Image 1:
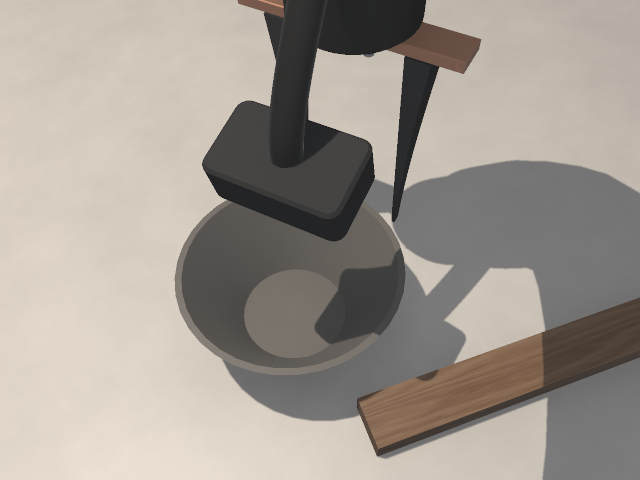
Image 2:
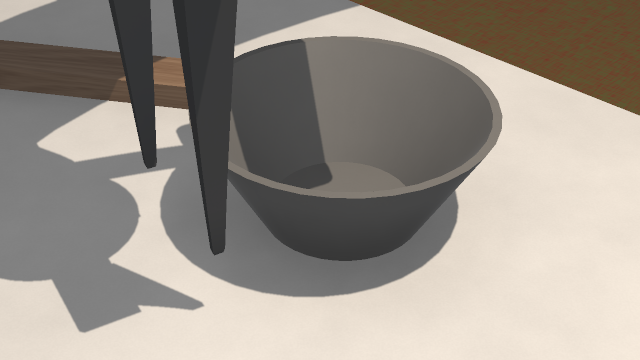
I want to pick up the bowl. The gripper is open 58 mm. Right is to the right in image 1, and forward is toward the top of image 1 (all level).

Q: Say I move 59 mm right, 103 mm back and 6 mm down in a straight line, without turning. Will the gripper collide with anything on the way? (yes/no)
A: yes
